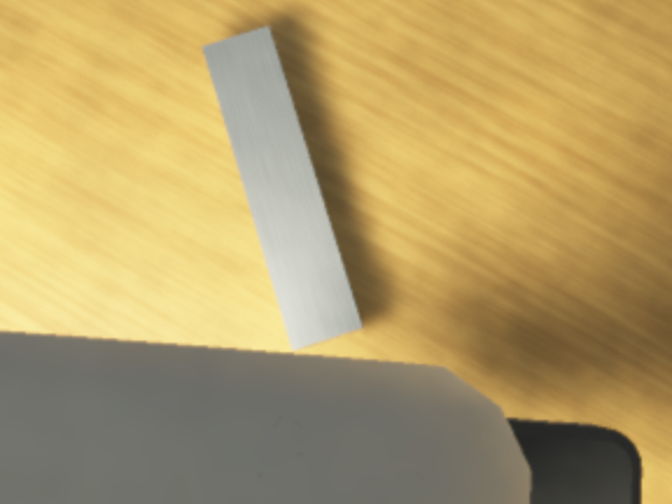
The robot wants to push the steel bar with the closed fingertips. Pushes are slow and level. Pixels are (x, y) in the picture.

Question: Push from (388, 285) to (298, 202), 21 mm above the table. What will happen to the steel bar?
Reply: It slides, and turns clockwise by about 15° (seen from above).
